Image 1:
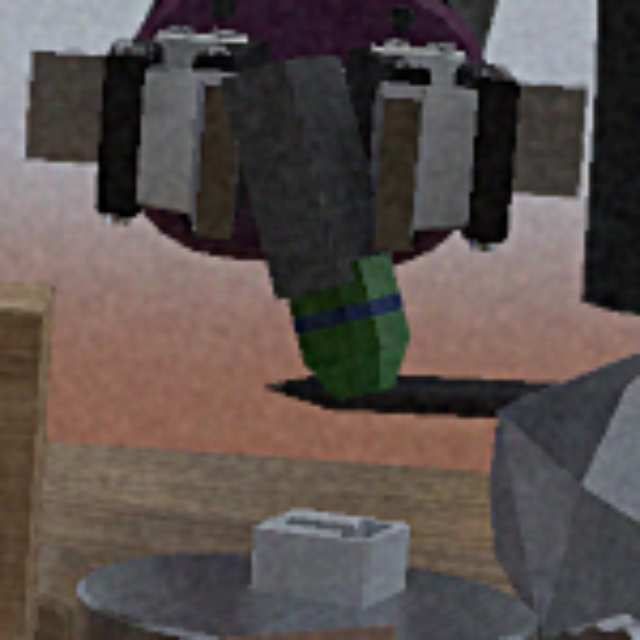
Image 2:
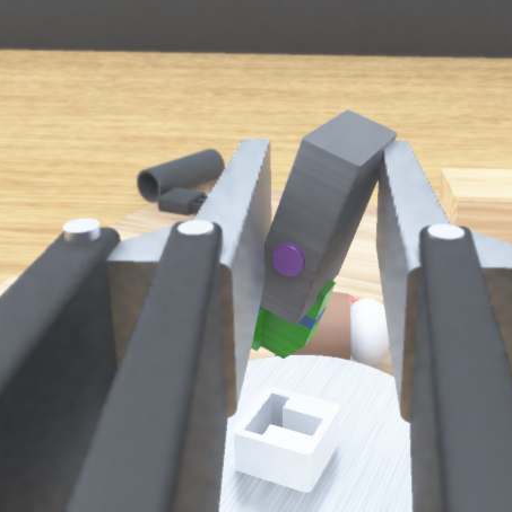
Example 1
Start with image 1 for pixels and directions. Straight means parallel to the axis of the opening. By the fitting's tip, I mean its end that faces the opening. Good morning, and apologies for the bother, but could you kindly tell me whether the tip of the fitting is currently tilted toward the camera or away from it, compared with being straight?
Toward
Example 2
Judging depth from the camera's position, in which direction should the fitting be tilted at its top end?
Toward the camera's position
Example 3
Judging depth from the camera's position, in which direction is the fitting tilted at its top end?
Away from the camera's position
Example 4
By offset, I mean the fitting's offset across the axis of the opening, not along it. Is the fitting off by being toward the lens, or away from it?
Away from the lens, 3.1 mm.
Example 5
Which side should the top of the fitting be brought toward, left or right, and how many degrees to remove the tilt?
Right, 18°
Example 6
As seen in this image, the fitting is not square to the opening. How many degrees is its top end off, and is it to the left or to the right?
18 degrees, to the left
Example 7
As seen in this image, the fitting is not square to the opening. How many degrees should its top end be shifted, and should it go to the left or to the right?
18 degrees, to the right
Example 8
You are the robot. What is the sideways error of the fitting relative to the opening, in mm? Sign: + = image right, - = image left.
+3.5 mm
